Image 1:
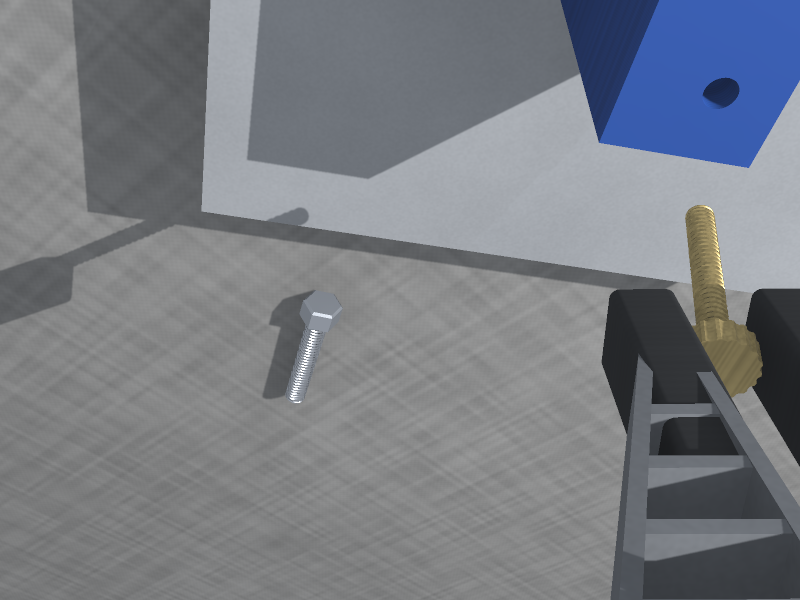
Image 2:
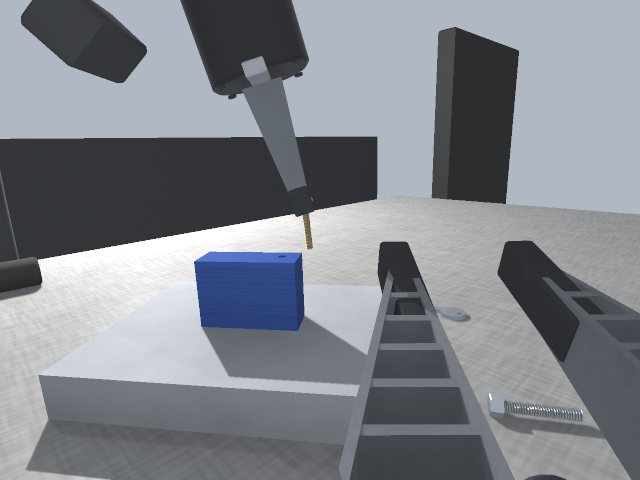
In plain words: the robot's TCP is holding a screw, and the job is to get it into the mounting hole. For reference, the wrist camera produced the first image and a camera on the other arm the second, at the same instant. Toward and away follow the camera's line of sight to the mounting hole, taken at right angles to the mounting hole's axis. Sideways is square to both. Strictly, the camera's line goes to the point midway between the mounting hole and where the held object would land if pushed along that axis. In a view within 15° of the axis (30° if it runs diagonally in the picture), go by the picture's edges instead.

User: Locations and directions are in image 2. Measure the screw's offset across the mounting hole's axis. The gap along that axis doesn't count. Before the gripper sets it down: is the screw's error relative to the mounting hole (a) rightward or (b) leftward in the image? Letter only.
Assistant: a

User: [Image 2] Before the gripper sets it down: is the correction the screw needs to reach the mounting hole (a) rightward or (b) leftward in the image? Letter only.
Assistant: b

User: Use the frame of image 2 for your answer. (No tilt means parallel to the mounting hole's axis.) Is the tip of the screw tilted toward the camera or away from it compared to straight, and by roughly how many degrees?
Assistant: Away from the camera, 10°

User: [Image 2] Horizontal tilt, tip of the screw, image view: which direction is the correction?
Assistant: Left
